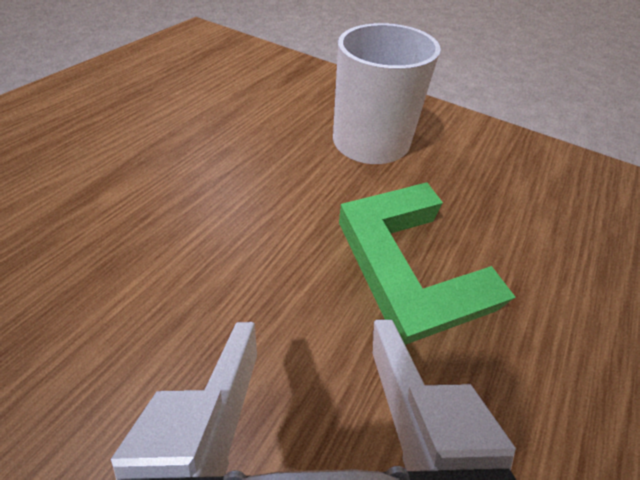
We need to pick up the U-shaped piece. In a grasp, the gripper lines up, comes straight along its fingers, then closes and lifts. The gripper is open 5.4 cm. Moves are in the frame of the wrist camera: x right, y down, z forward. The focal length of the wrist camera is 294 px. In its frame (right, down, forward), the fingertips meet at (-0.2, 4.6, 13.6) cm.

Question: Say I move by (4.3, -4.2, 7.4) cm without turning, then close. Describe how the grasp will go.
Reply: It's held firmly, and lifts cleanly.

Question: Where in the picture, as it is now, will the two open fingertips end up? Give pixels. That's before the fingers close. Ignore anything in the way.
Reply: (338, 245) and (414, 244)
